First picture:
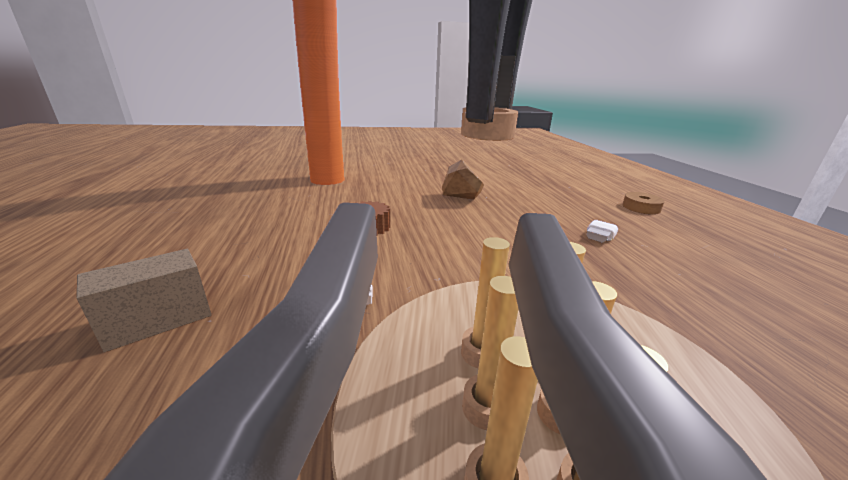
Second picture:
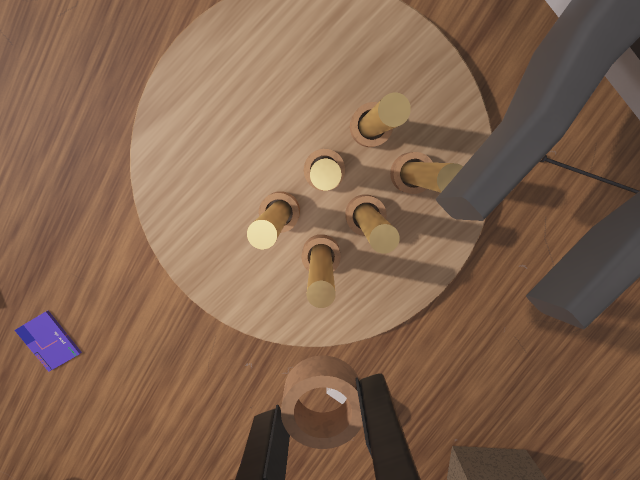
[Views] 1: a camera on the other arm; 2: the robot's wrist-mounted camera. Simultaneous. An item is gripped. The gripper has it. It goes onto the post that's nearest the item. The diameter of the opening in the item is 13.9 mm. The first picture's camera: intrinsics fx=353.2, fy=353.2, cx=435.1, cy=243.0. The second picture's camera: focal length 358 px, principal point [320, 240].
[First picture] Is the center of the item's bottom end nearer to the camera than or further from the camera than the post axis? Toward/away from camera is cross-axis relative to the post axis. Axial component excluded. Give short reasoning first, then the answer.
The first picture: leading end at [487, 135], post at [496, 243]
The second picture: leading end at [322, 389], post at [321, 294]
Let g be the gap along the axis, d the offset away from the first picture's camera, and s the offset to the right in the first picture
s ≈ -8.6 mm
In the first picture it looks 39.7 mm out along the axis: 0.9 g + 0.44 d + 0.01 s = 39.7
In the second picture it looks 0.5 mm across the axis (right is positive): -0.81 d - 0.58 s = 0.5
Solving: g = 41.5 mm, d = 5.5 mm
=> further
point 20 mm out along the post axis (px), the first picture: [502, 196]
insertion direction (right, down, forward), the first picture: [-0.04, 0.89, 0.45]
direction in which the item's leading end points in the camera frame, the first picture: [-0.04, 0.89, 0.45]
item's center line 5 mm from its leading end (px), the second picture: [322, 401]
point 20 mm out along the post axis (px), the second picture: [321, 317]
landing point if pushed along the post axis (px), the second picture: [322, 320]
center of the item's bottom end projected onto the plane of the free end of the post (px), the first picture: [476, 234]
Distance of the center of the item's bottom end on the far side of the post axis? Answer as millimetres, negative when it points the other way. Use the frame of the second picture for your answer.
10.3
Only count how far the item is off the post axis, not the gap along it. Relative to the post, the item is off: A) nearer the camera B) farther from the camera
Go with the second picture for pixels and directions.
B
